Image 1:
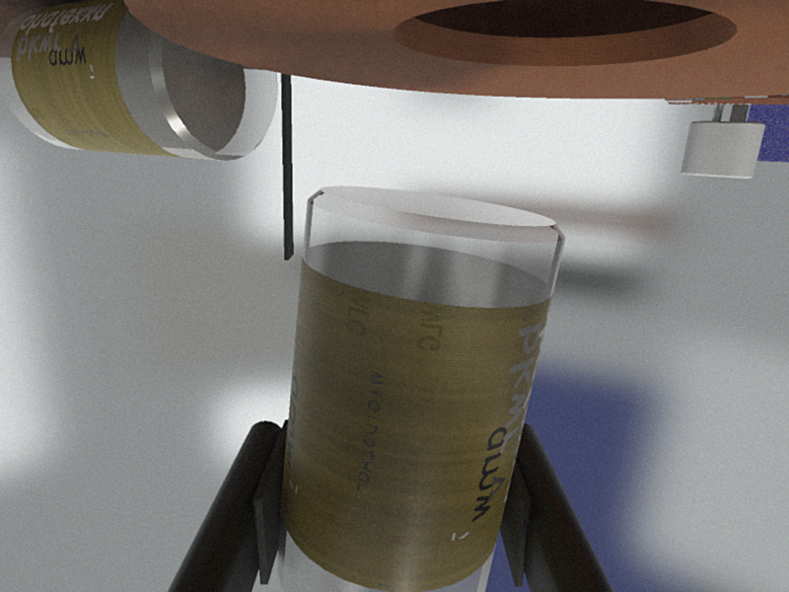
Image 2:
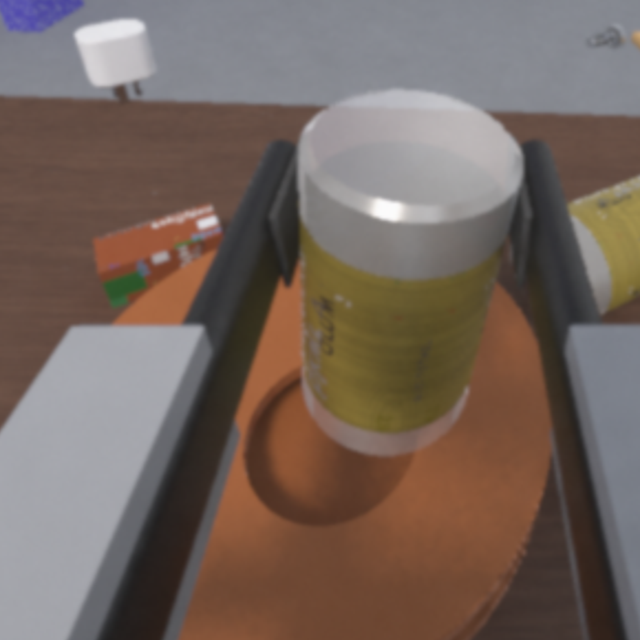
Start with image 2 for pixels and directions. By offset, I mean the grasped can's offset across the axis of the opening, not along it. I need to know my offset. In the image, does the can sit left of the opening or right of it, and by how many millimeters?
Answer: Right of it, 16.0 mm
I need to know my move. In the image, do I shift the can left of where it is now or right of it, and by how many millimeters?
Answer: Left of it, 16.0 mm
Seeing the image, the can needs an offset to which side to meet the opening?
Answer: The left
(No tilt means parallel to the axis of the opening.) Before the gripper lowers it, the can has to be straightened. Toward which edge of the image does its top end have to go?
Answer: Left
